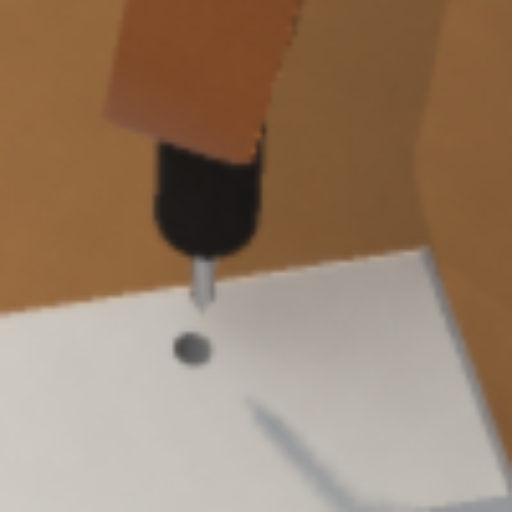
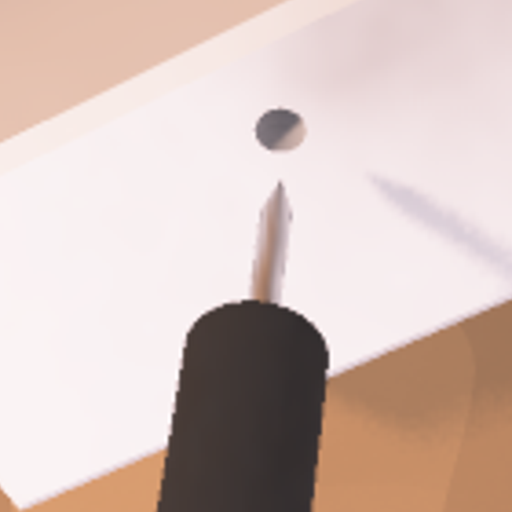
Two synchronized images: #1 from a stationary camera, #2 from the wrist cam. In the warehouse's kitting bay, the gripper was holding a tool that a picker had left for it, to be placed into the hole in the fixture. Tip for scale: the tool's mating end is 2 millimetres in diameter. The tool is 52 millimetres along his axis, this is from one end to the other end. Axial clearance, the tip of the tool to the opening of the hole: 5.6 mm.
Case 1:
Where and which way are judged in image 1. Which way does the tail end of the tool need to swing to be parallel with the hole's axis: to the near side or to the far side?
Far side
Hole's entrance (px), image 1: (192, 349)
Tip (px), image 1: (201, 312)
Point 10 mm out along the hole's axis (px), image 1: (205, 280)
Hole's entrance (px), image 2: (280, 130)
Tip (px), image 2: (280, 182)
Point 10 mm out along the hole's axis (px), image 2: (275, 222)
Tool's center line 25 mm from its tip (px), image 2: (240, 473)
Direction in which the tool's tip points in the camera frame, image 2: [0.10, -0.74, 0.66]
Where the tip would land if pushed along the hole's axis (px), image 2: (283, 132)
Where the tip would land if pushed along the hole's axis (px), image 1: (194, 351)

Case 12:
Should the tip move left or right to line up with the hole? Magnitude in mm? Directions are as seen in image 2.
0 mm

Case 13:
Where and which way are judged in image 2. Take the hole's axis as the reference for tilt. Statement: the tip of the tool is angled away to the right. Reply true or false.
true

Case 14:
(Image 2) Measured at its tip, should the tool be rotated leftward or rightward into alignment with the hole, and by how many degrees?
Leftward, 3.1°
